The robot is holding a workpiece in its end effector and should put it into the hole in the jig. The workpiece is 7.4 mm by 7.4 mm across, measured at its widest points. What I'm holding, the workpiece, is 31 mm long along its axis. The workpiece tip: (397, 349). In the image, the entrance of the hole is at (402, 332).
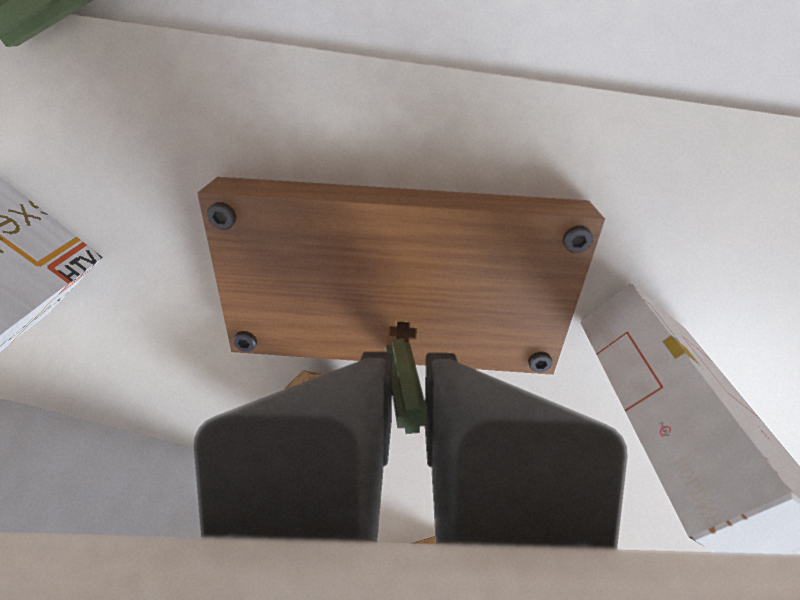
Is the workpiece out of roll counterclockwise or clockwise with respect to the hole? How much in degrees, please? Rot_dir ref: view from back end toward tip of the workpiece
Counterclockwise, 3 degrees

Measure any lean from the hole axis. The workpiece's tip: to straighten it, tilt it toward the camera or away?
Toward, by 8°.

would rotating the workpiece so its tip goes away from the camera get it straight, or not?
no

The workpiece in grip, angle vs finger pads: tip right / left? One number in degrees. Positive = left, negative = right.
+8

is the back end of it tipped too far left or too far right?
right

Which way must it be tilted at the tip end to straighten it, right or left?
right

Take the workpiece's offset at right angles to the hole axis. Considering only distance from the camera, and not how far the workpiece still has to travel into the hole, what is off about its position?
It is too far from the camera

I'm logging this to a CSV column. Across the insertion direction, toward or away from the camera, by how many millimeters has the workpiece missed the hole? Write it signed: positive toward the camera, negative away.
-5

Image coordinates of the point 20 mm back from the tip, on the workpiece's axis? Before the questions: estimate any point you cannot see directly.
(406, 391)

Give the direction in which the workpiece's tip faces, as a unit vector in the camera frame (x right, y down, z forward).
[-0.11, -0.43, 0.90]

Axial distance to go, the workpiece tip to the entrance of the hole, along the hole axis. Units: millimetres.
2 mm

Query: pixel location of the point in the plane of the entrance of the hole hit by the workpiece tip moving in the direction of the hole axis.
(398, 345)
